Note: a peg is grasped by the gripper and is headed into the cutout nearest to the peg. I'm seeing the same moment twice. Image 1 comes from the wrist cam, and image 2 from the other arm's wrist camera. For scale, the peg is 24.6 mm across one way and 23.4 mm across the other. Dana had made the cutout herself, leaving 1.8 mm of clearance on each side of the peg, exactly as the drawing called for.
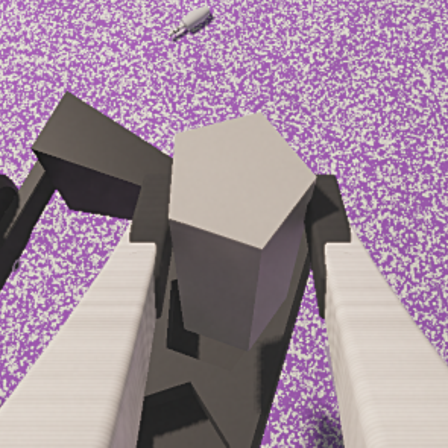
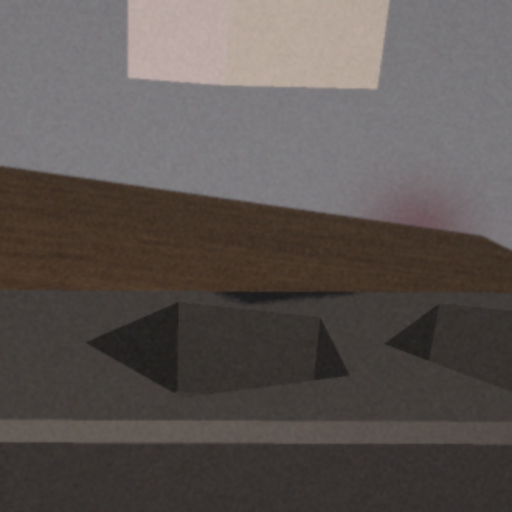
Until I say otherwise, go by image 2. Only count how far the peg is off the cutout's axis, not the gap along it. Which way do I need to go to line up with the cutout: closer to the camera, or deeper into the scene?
Closer to the camera.

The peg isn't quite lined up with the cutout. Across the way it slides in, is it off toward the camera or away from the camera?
away

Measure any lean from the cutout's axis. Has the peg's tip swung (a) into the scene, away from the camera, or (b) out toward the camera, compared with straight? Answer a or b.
b

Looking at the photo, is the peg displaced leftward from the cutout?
No

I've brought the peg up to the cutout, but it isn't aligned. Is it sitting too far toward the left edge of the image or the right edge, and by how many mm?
The right edge, 2 mm

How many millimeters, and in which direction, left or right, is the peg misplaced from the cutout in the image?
2 mm, right
